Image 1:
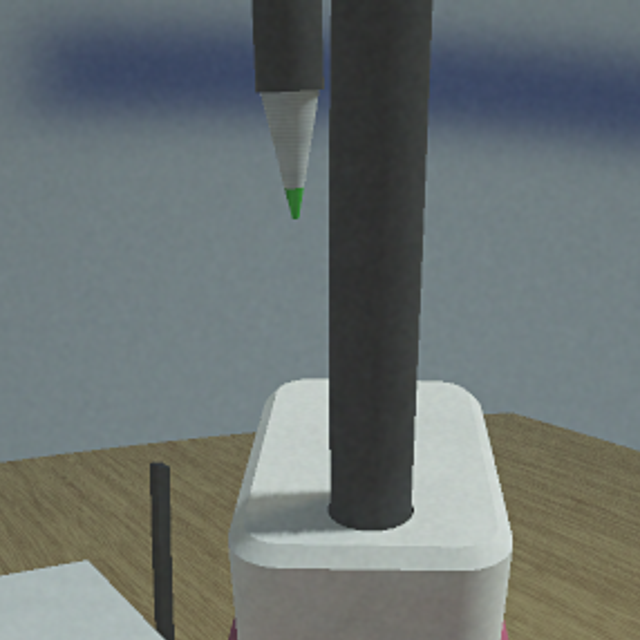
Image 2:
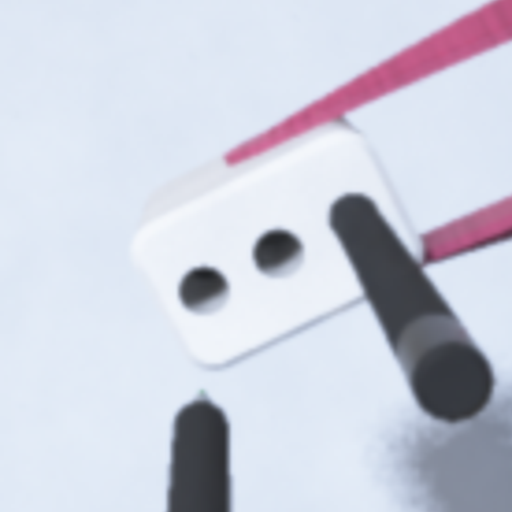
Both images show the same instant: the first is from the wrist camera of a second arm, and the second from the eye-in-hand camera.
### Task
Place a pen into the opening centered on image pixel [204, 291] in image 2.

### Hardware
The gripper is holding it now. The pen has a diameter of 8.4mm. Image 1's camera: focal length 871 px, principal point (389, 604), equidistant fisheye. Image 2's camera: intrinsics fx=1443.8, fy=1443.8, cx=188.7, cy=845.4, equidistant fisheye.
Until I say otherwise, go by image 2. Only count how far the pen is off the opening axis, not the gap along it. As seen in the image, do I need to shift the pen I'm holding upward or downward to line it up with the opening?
upward
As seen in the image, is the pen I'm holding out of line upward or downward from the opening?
downward
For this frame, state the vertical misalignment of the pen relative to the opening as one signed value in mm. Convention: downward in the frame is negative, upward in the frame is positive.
-12 mm
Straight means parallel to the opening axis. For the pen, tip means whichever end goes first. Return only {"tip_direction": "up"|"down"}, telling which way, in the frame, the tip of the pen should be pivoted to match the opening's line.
{"tip_direction": "down"}
